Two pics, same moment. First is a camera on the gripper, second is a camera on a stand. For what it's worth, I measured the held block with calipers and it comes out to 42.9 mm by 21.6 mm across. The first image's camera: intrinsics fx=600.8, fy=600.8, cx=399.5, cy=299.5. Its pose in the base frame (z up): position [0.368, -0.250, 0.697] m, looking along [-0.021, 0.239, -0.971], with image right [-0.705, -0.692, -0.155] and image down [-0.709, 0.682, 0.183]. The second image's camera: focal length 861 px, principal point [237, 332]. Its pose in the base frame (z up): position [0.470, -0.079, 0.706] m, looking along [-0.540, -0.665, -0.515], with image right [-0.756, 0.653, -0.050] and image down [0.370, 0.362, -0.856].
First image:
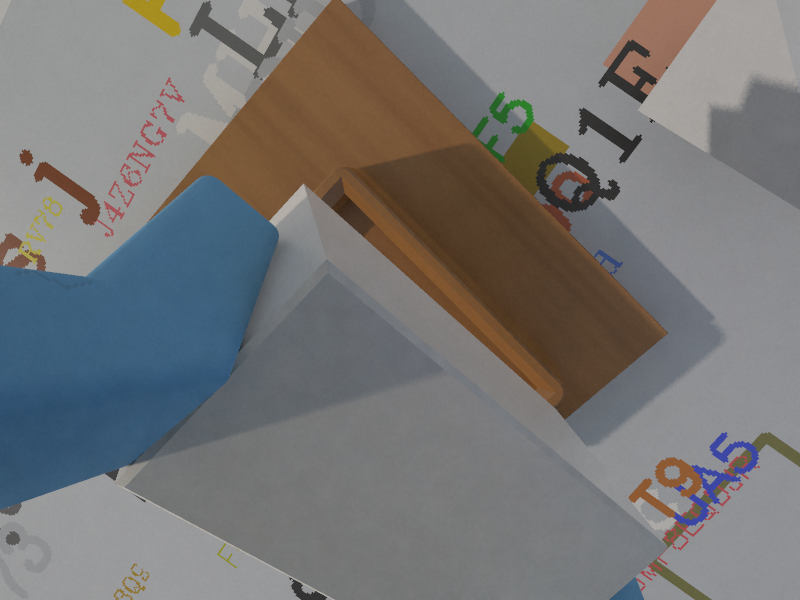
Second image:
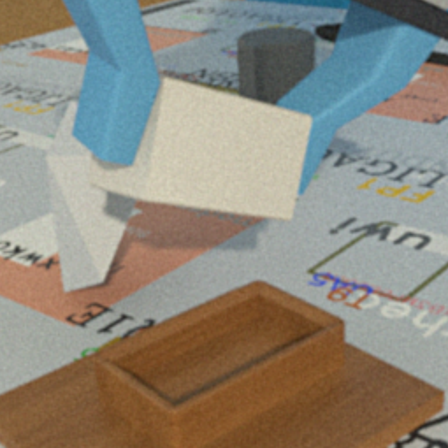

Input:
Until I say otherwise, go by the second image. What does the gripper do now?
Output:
Swing the held block's rear end 15° left and 19° toward the camera, pivoting on its leading end. Move the held block 4.3 mm right and 5.4 mm toward the camera. Then push it straight in.
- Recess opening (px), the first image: [388, 343]
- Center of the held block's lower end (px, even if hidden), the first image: [379, 374]
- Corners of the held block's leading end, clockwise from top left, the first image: [303, 189], [548, 407], [437, 512], [172, 332]
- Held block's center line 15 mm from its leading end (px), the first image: [407, 451]
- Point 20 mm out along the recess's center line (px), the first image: [363, 380]
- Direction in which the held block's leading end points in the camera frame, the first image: [-0.21, -0.38, 0.90]
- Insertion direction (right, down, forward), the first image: [0.16, -0.18, 0.97]
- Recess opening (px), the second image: [221, 337]
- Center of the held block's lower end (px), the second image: [192, 204]
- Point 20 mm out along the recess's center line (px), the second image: [216, 263]
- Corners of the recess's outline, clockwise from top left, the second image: [110, 354], [258, 287], [327, 320], [176, 399]
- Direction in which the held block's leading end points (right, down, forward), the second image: [-0.19, 0.96, 0.19]
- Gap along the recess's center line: 32.5 mm
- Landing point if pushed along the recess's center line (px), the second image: [202, 327]
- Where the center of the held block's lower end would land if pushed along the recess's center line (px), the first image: [415, 316]

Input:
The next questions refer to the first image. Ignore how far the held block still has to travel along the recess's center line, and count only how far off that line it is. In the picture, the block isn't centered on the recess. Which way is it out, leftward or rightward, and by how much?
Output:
Rightward, 4.7 mm

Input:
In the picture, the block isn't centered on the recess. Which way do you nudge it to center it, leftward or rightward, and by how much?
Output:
Leftward, 4.7 mm
